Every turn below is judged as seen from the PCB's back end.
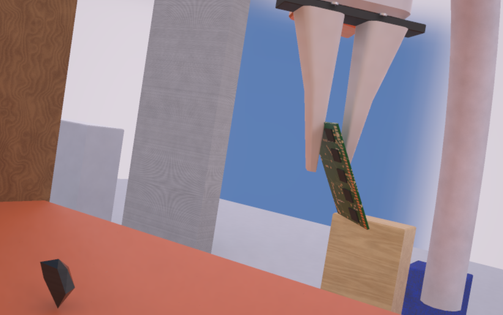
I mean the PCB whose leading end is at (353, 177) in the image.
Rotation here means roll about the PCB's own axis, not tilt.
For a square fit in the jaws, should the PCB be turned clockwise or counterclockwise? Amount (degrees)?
28° counterclockwise
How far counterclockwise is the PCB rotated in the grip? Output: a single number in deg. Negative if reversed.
-28
